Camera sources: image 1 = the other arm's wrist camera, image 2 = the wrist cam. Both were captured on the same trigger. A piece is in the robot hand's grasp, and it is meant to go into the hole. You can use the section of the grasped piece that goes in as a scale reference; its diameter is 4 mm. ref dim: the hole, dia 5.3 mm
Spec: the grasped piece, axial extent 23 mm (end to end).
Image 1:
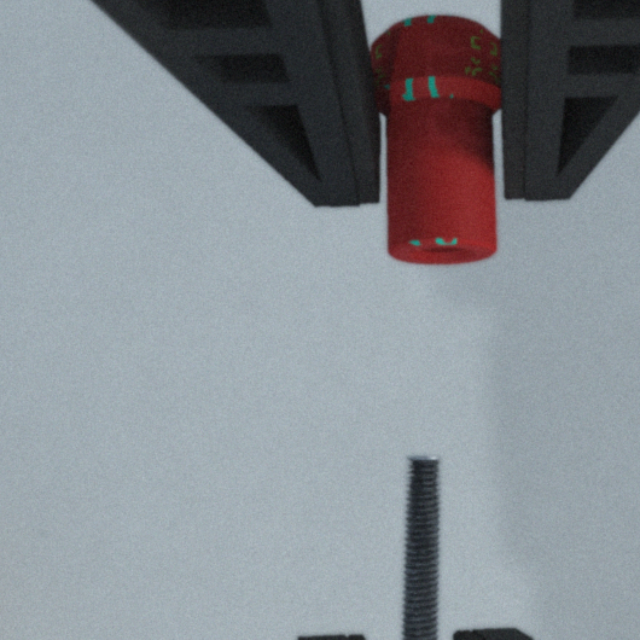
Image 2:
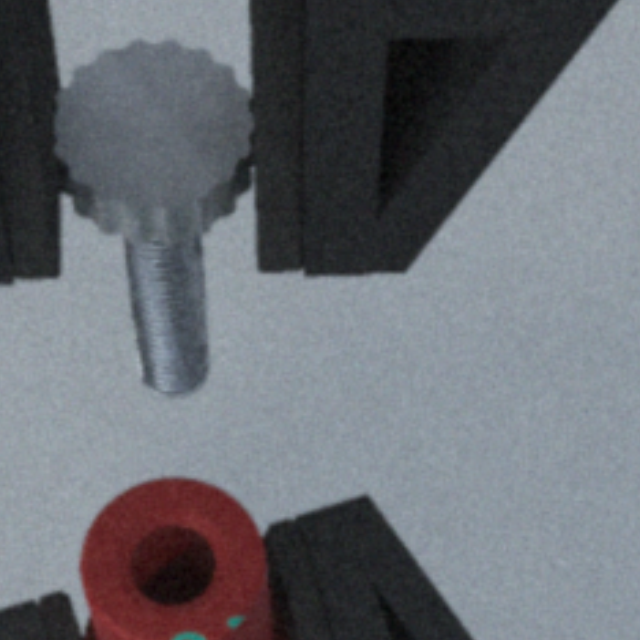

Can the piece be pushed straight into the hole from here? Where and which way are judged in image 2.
No. Tilt the piece's back end 2° to the left and 5° nearer to the camera, pivoting on its leading end. Shift the piece 2 mm to the left and 3 mm nearer to the camera. Then push it straight in.
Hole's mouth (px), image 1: [442, 254]
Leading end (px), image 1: [424, 456]
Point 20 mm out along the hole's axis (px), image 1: [447, 449]
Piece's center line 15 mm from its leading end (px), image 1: [420, 605]
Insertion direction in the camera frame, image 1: [-0.04, -0.98, 0.18]
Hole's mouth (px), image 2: [171, 560]
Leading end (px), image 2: [174, 368]
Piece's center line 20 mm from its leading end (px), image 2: [156, 159]
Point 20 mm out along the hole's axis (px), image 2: [146, 430]
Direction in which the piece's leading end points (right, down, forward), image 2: [0.00, 0.44, 0.90]
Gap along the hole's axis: 20 mm
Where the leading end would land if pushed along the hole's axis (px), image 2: [197, 508]
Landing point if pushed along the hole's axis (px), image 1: [420, 261]
